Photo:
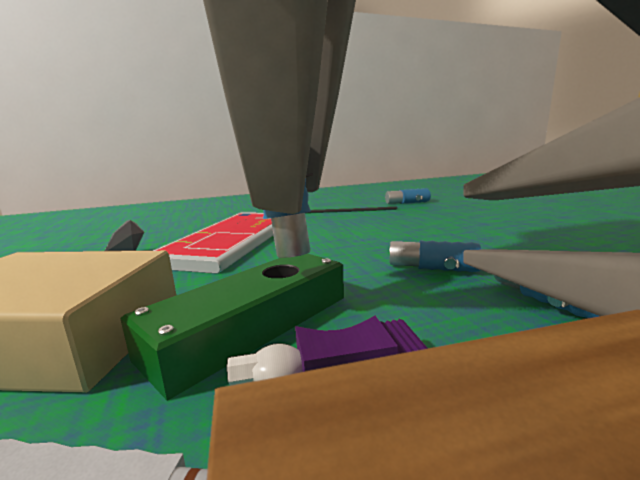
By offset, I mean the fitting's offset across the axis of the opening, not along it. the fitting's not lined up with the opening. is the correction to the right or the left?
to the left

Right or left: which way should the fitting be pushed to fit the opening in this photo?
It should be pushed to the left.

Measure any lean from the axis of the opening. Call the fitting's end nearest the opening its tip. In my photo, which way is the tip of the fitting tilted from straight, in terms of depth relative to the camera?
Toward the camera

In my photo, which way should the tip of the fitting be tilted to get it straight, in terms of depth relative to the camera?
Away from the camera

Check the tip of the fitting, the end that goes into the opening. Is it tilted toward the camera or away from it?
Toward the camera

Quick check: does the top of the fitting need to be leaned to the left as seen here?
No.

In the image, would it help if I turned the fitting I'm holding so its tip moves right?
No

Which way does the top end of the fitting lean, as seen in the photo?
Left

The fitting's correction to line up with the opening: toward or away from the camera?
Away

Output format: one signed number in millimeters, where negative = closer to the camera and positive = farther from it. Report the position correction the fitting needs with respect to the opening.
8
